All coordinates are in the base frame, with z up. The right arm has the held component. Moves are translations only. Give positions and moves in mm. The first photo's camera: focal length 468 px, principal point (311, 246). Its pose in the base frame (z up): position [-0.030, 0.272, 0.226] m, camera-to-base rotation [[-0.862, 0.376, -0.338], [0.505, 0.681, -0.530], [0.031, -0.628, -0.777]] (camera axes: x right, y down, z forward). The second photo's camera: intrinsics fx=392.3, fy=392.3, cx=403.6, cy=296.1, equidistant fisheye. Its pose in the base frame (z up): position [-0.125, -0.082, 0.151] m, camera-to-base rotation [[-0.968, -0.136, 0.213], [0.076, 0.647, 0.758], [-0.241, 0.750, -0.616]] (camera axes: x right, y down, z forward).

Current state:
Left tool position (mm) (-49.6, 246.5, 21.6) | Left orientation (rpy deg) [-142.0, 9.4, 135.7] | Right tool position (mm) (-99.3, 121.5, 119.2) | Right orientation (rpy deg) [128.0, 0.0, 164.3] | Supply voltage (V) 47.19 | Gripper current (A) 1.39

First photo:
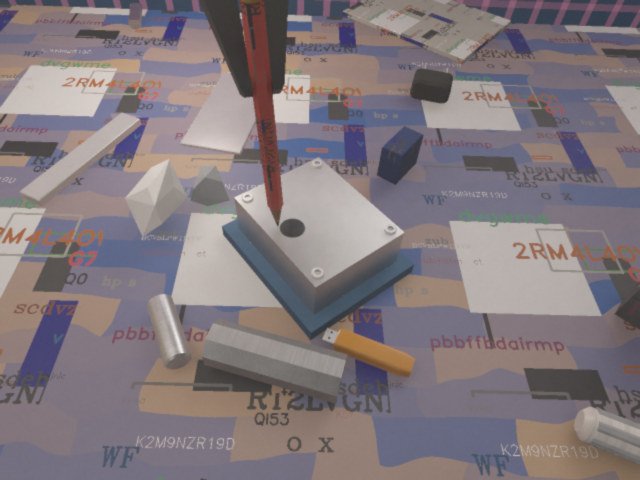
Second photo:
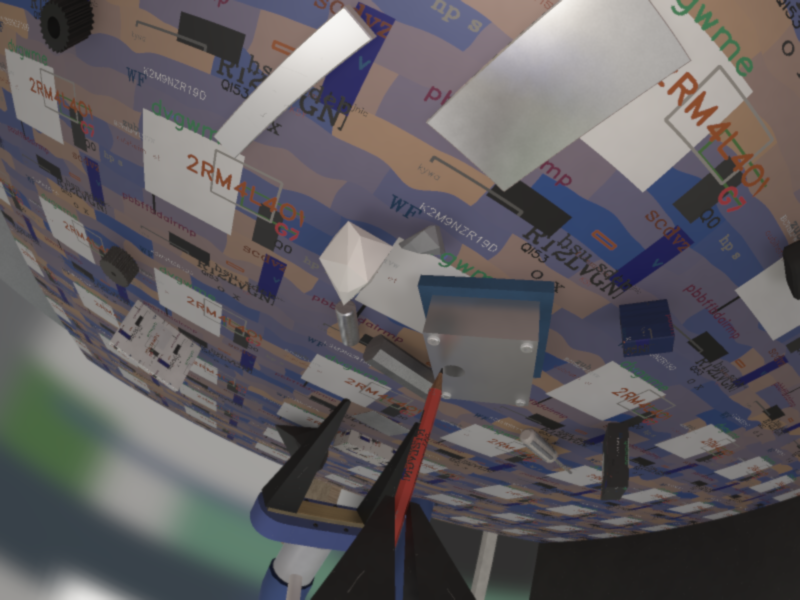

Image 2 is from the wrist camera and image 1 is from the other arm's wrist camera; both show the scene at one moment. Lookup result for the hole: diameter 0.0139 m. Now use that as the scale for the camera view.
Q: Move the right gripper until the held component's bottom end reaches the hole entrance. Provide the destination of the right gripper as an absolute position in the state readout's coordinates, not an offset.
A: (-106.1, 125.6, 117.8)

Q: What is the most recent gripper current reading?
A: 1.39 A
